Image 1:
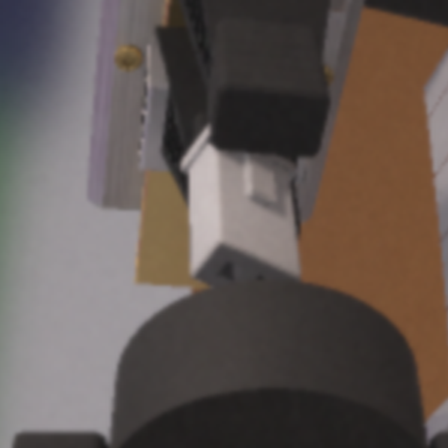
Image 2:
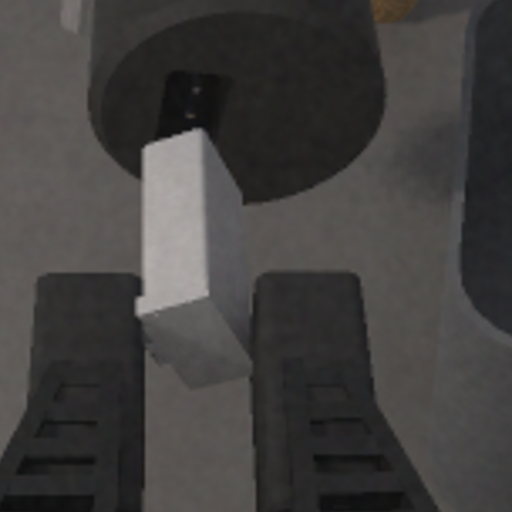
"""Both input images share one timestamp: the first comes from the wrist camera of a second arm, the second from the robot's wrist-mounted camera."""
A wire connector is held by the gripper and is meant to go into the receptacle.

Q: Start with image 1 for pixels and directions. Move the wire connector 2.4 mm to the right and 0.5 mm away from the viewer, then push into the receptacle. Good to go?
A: No. Swing the wire connector's tail end 2° to the right, pivoting on its tip. Twist it 32° clockwise, as seen from its tail end. Then make that move, and push it straight in.
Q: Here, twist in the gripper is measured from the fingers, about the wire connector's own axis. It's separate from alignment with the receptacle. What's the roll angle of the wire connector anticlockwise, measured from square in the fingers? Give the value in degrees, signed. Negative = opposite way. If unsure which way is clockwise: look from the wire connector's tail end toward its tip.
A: 24
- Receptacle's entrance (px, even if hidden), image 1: (269, 350)
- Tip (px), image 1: (246, 278)
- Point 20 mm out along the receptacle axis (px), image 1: (266, 230)
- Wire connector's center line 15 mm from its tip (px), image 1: (241, 197)
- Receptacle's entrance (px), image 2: (193, 112)
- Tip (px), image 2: (194, 171)
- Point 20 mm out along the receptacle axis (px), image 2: (196, 254)
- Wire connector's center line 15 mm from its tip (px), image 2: (197, 284)
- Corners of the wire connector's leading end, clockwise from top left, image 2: (141, 144), (202, 125), (244, 196), (186, 213)
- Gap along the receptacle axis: 10.9 mm
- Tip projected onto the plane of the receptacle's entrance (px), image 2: (192, 96)
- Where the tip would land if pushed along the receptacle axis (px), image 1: (247, 347)
